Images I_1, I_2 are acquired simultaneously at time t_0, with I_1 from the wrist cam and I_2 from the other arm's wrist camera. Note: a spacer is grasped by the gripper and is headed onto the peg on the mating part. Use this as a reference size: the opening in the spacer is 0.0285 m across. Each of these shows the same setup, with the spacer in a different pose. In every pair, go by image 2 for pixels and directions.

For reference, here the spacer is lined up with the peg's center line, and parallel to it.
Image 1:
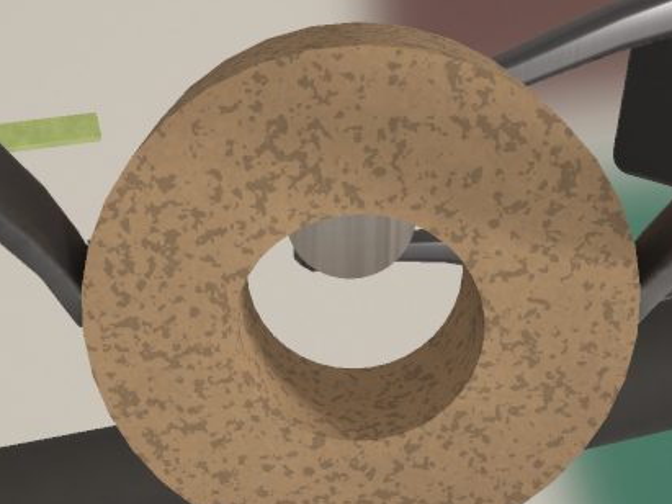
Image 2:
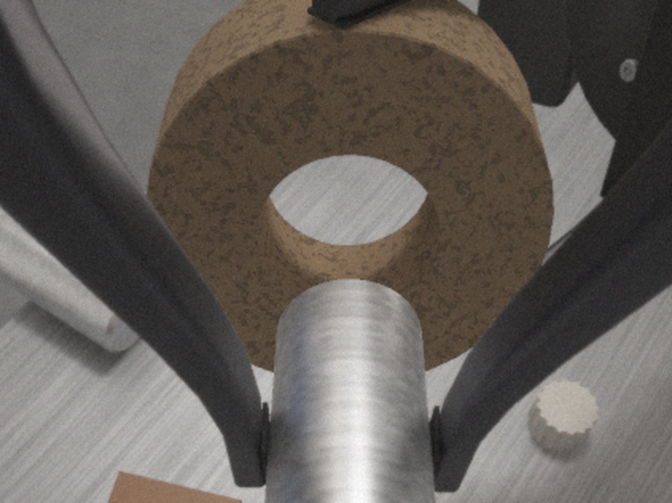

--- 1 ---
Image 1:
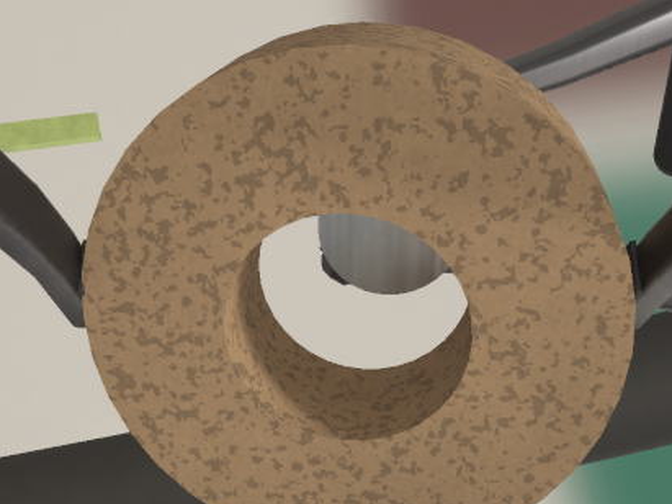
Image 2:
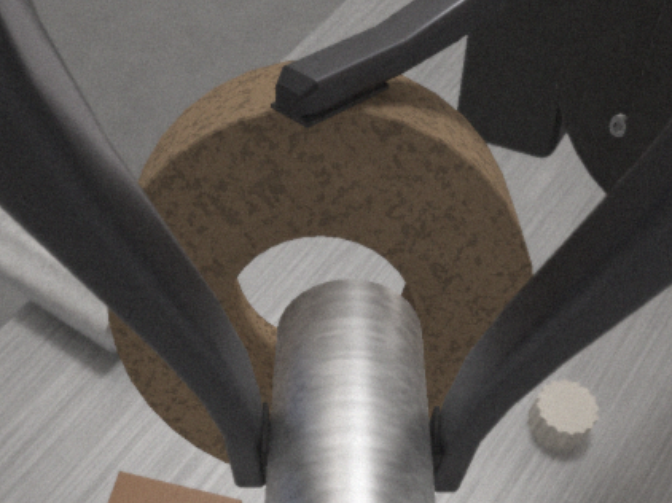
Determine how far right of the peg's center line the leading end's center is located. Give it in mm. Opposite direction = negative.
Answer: -4.1
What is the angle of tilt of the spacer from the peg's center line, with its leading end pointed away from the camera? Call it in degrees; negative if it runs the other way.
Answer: -8.6
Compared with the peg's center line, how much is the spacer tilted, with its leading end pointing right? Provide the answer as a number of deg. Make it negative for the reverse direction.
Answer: 0.1

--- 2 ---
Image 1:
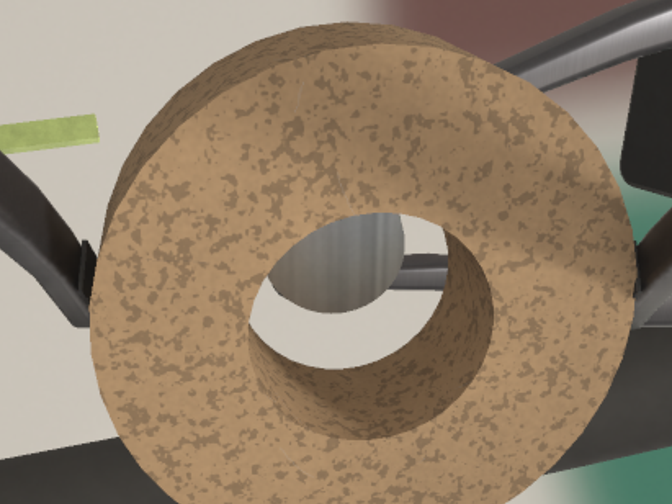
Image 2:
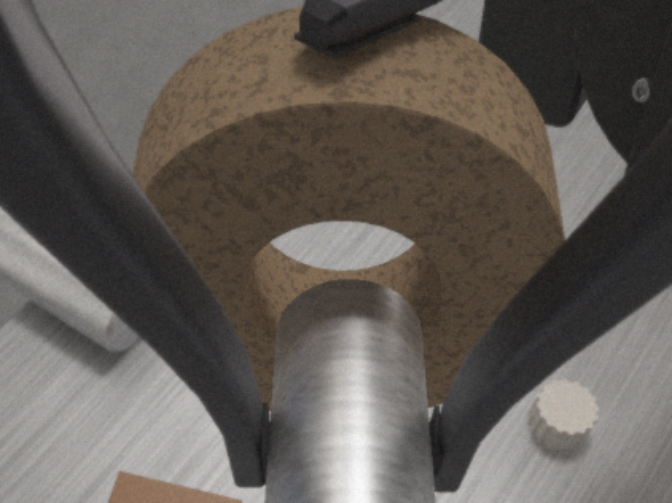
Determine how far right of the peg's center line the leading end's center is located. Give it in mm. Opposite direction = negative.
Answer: -1.0
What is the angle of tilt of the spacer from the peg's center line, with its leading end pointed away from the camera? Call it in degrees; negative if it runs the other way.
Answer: 9.3
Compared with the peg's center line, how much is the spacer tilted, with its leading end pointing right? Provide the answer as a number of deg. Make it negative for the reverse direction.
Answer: -0.5

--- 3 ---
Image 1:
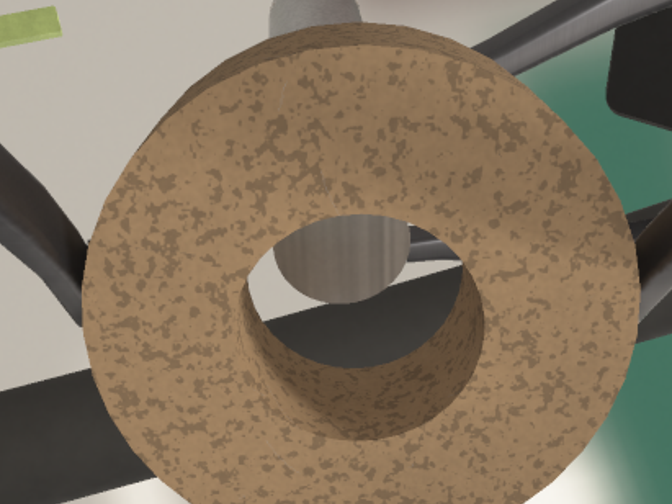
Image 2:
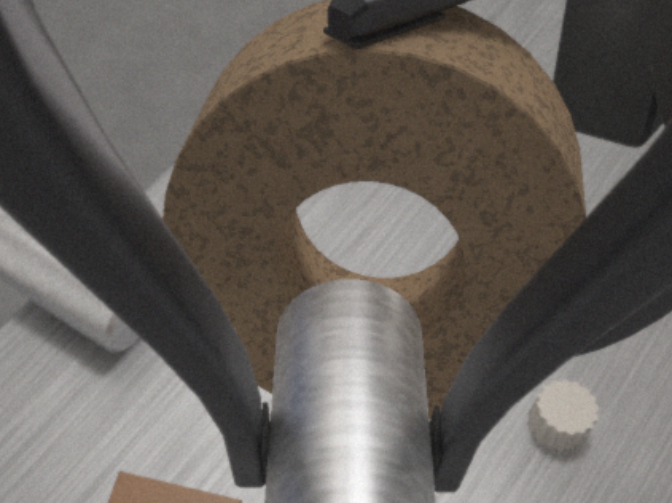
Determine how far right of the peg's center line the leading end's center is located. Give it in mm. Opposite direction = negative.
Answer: 3.0
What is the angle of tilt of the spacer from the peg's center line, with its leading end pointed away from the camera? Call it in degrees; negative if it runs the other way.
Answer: -2.6
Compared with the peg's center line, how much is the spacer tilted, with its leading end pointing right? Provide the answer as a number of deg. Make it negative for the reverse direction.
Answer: -7.2

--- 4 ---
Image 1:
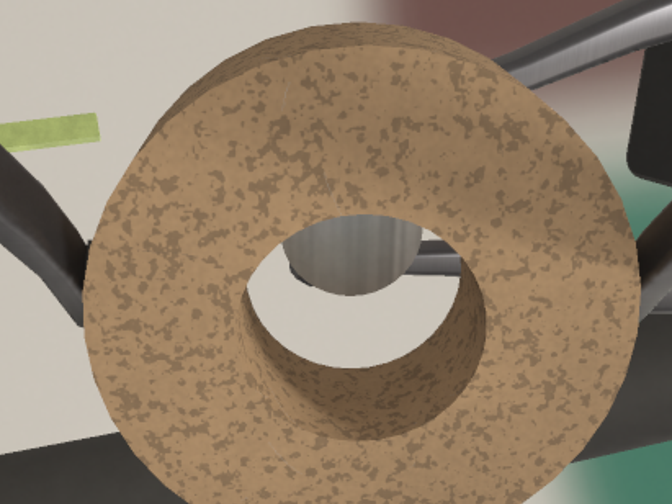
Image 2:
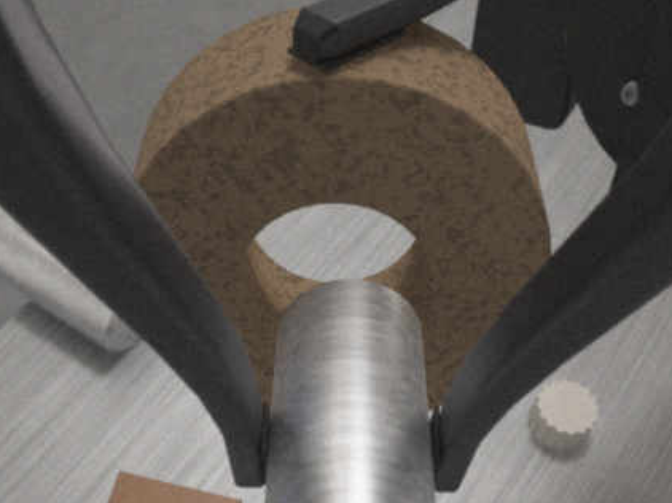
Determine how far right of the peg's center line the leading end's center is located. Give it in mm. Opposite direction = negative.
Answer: -2.1
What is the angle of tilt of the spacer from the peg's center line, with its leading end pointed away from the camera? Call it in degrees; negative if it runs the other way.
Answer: 1.4
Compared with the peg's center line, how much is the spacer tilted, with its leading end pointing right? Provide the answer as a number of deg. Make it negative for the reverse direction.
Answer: 0.0

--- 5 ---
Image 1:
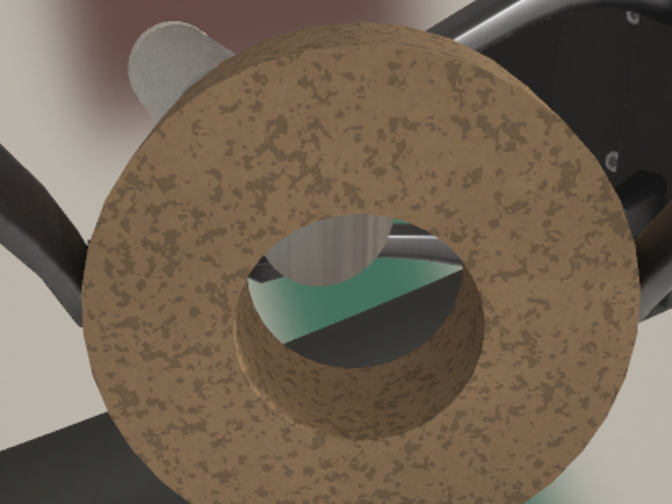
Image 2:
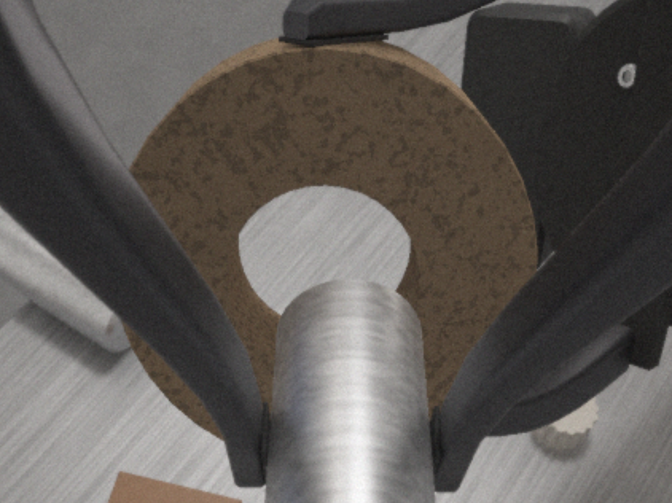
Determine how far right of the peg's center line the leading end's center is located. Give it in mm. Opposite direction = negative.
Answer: -3.7
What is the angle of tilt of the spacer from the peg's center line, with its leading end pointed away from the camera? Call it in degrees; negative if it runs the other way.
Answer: -18.1
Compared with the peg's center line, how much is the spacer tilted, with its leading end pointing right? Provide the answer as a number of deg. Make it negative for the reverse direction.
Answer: 0.3
